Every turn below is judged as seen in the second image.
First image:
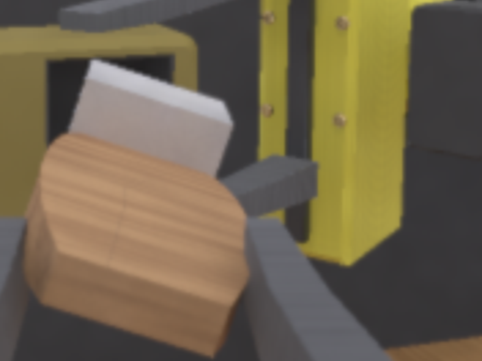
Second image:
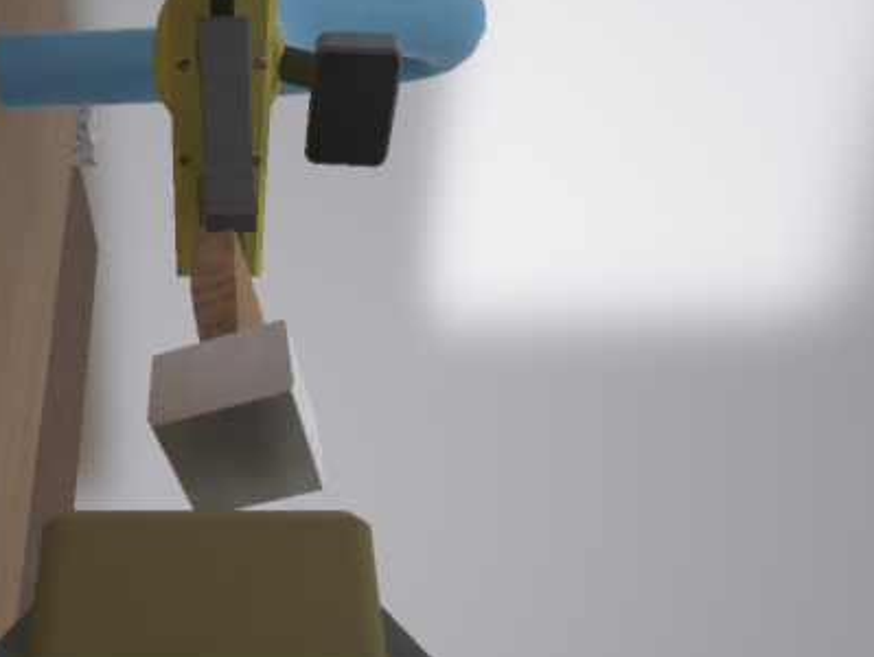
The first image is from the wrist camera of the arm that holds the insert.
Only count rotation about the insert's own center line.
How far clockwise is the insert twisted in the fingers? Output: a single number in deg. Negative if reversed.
-18
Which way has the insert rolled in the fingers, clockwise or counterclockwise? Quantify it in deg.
counterclockwise, 18°
